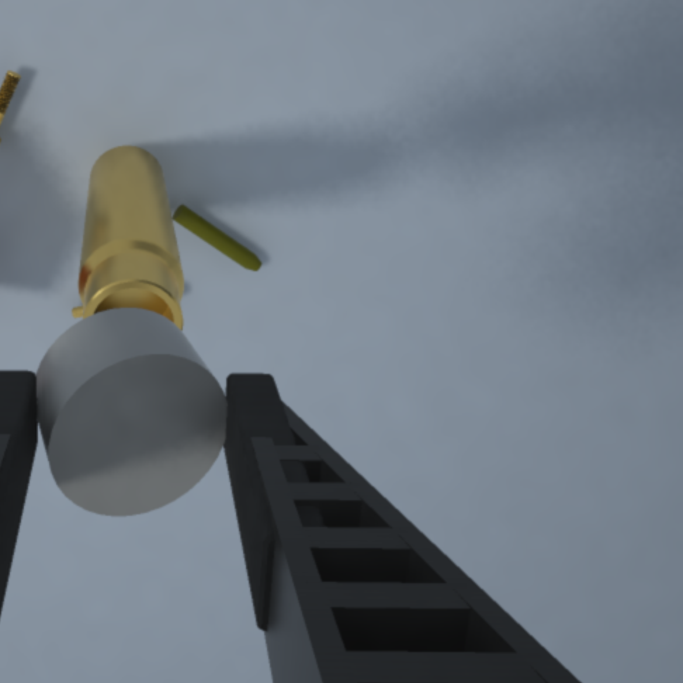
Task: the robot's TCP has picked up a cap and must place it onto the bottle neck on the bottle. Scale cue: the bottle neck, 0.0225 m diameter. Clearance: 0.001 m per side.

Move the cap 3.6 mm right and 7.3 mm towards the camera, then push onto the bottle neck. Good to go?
Not yet. That move goes the wrong way. Swing the cap's back end 15° left, pivoting on its leading end. Shift the cap 3.6 mm right and 7.3 mm away from the camera. Then push it straight on.
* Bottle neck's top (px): (132, 325)
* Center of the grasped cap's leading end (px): (115, 382)
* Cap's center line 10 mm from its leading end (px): (131, 416)
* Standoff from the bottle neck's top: 30.6 mm
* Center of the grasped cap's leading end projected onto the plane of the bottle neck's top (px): (115, 296)
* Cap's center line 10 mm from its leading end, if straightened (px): (115, 419)
